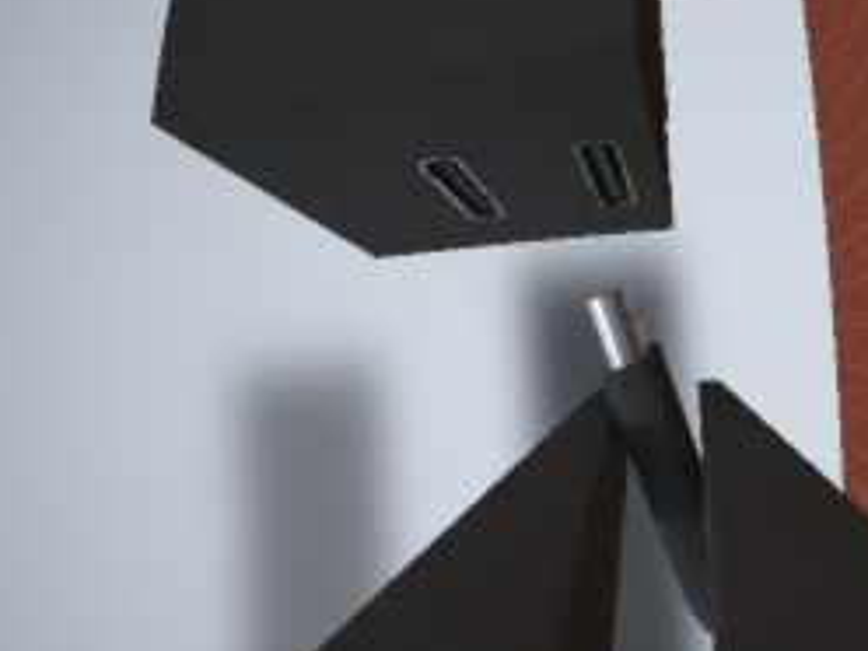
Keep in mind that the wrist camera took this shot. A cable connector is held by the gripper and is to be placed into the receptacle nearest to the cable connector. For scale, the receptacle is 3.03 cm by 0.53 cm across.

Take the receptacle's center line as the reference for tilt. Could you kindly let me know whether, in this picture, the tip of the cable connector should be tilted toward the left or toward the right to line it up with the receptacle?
The tip should be tilted toward the right.
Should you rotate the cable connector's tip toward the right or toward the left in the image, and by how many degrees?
Toward the right, 16°
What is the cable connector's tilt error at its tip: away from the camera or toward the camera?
The tip is off by 11° toward the camera.
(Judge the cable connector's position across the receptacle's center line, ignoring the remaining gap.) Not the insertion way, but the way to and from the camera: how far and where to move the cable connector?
2.6 mm farther from the camera
